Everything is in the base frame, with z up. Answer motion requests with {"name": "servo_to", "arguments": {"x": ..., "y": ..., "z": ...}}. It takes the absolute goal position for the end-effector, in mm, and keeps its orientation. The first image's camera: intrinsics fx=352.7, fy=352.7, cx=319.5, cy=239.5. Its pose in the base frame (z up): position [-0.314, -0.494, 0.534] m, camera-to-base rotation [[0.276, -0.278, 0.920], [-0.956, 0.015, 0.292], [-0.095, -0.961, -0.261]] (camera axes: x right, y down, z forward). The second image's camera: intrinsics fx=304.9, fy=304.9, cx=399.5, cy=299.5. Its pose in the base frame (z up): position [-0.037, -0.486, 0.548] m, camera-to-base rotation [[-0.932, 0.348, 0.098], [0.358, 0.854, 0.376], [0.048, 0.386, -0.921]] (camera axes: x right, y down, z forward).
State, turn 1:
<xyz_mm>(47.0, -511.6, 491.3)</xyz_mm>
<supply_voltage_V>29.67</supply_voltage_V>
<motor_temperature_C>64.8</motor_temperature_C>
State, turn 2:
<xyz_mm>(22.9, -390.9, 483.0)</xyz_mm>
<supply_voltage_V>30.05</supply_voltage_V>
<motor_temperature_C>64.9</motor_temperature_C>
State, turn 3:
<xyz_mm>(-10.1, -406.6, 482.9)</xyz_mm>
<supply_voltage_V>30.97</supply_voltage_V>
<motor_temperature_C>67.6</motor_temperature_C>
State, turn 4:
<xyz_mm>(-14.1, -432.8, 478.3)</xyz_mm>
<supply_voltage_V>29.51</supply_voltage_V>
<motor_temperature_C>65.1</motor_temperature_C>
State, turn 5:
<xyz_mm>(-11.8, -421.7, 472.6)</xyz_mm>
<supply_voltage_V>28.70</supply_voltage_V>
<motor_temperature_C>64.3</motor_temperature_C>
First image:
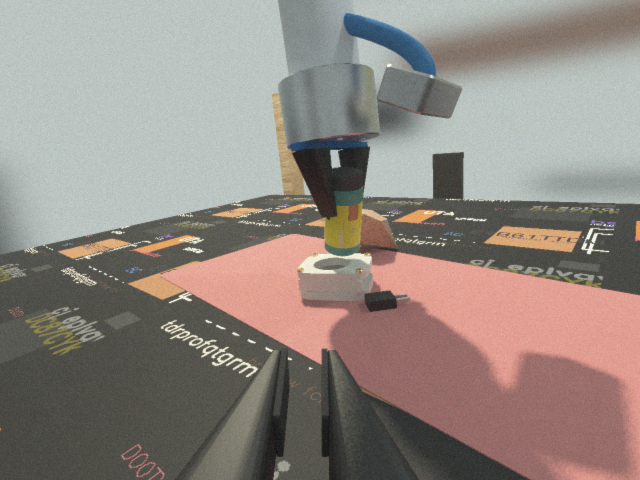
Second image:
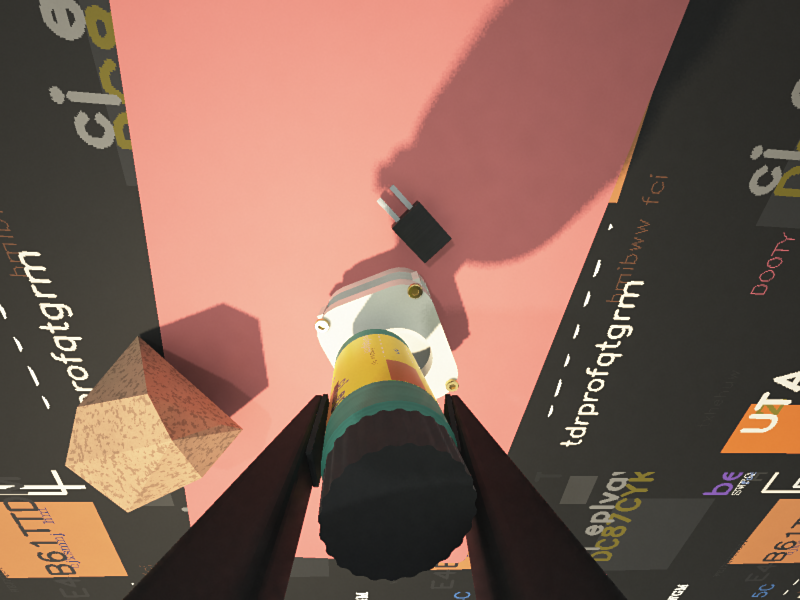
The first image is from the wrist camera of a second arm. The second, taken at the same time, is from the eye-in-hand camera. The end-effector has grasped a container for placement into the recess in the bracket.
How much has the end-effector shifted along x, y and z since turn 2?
(-34.7, -30.8, -10.4)
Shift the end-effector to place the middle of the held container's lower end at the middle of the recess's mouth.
{"name": "servo_to", "arguments": {"x": -19.1, "y": -412.3, "z": 460.4}}
